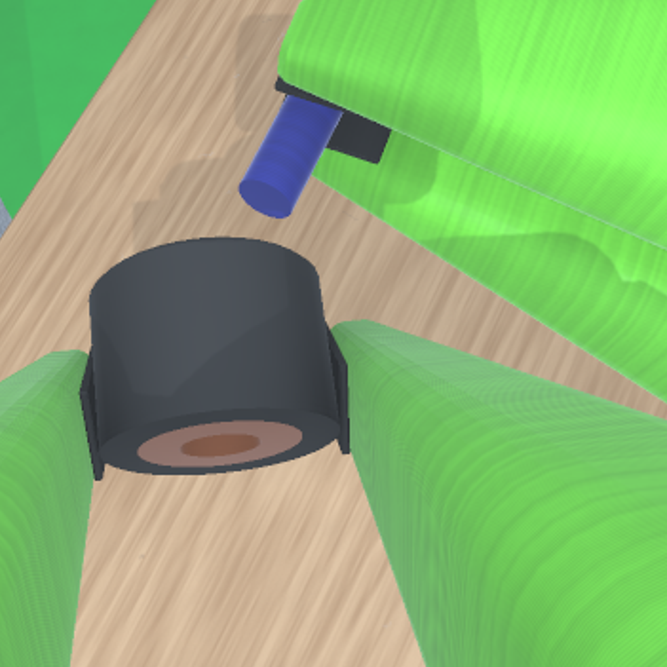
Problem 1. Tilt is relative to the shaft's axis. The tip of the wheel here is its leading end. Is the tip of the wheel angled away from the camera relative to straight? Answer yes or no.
yes

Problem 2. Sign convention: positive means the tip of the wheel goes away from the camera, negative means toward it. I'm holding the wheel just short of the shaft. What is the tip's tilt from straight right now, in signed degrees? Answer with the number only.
8

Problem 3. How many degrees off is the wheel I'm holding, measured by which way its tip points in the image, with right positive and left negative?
-31°

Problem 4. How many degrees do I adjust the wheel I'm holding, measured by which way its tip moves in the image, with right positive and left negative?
31°

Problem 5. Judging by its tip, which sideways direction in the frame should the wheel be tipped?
Right

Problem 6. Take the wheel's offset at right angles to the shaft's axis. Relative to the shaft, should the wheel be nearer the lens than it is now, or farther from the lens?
Farther

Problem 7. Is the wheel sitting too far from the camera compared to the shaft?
No

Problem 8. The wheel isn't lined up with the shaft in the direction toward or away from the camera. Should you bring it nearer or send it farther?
Farther
